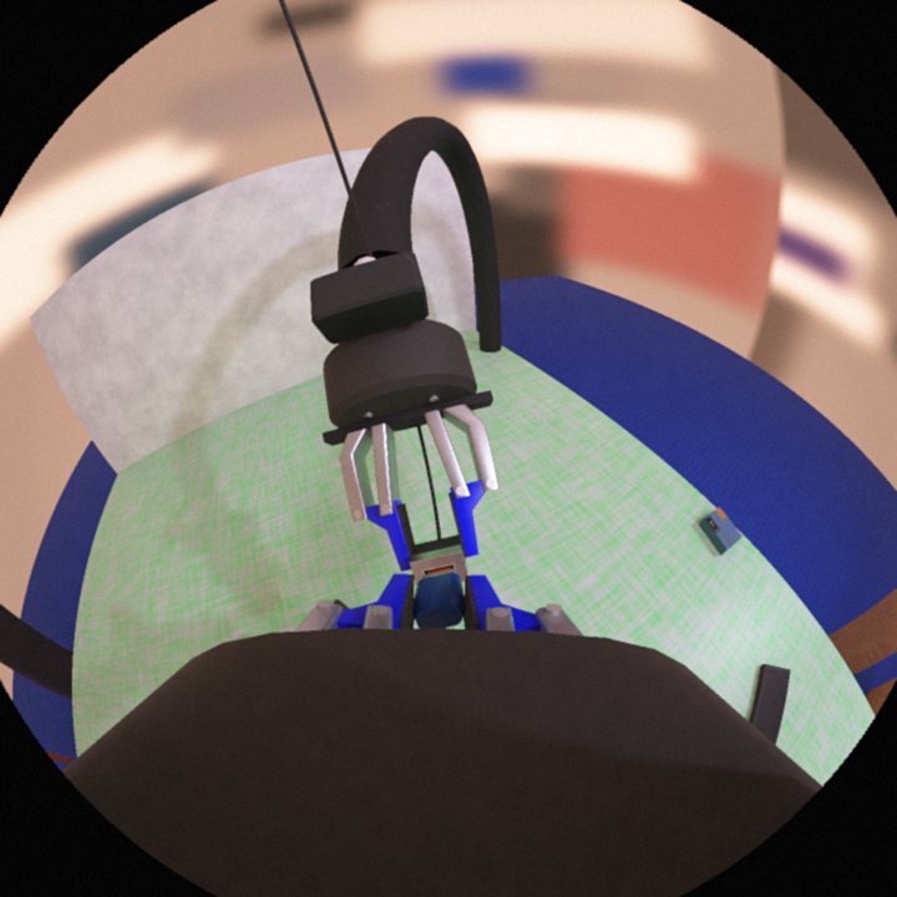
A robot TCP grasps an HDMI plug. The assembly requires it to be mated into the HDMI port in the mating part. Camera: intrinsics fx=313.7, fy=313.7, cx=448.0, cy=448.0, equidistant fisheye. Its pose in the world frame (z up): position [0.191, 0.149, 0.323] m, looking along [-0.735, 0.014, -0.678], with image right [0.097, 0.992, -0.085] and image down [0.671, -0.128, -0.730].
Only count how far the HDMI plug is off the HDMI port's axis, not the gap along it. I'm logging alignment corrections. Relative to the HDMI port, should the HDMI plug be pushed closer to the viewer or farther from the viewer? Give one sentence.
It should be pushed farther from the viewer.
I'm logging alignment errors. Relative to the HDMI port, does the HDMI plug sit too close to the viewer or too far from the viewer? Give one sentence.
It sits too close to the viewer.
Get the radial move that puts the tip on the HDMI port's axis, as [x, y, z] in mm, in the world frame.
[2.1, -0.7, -2.4]
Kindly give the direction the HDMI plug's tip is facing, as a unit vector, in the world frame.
[-0.75, 0.00, -0.66]
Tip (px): (439, 576)
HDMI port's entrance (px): (439, 572)
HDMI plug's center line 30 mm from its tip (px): (439, 611)
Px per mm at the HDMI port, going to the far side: 1.9
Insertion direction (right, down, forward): [-0.02, -0.02, 1.00]
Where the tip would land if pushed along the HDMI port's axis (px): (440, 565)
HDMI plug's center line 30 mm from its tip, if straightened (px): (439, 611)
